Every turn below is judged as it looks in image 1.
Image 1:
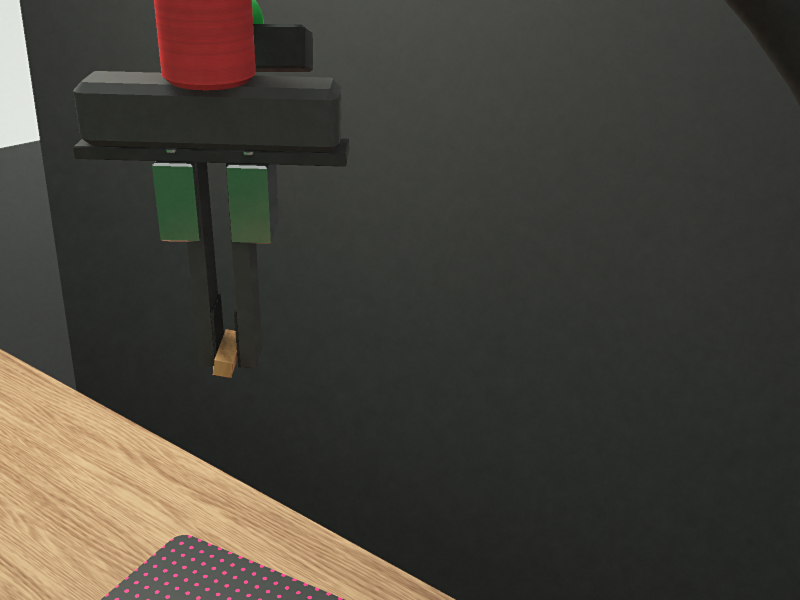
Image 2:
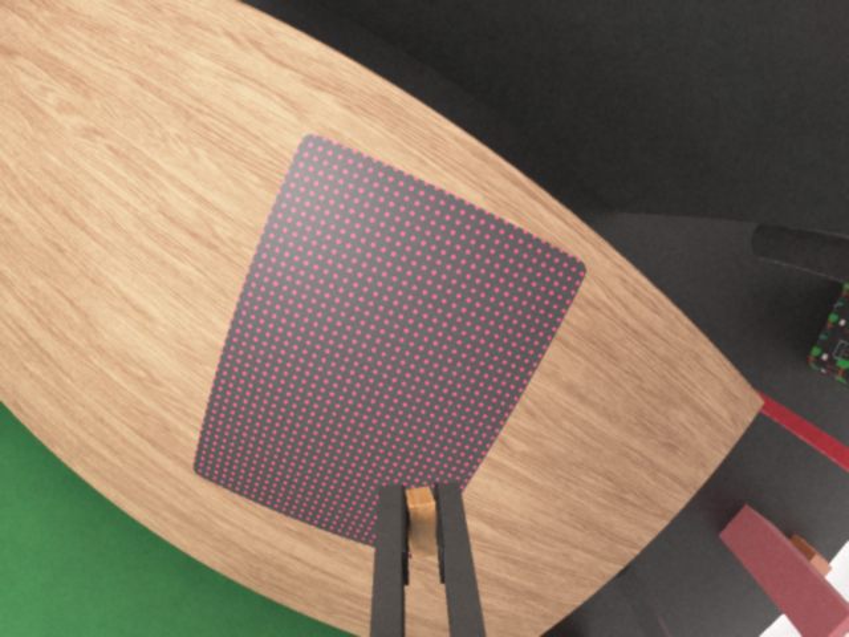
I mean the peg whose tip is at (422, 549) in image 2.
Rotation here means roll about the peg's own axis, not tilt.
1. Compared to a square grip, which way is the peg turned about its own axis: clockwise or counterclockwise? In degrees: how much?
Clockwise, 10°
